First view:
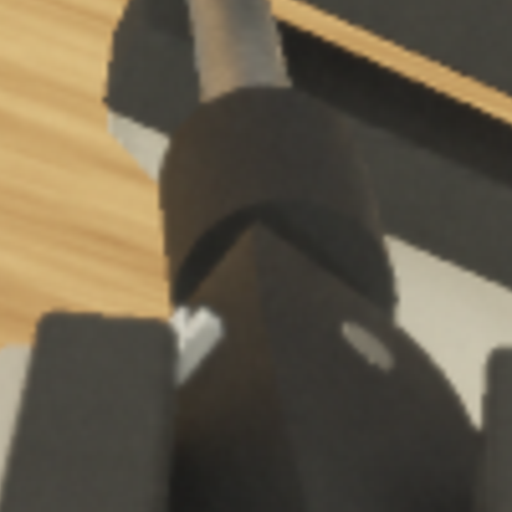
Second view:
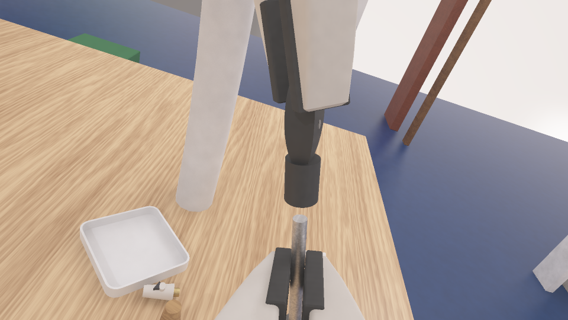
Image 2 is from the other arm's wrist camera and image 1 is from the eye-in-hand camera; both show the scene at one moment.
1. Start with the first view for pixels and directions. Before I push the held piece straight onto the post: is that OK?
Yes. It's lined up and straight, so guide it straight on.
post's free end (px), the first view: (252, 126)
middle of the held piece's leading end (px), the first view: (261, 181)
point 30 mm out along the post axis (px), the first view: (295, 348)
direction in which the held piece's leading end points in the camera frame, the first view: [-0.08, -0.23, 0.97]
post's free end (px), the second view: (300, 218)
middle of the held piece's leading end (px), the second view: (301, 199)
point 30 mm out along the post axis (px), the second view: (303, 144)
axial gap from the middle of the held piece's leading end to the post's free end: 8.3 mm
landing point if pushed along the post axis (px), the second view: (300, 218)
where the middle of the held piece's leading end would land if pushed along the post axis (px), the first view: (251, 126)
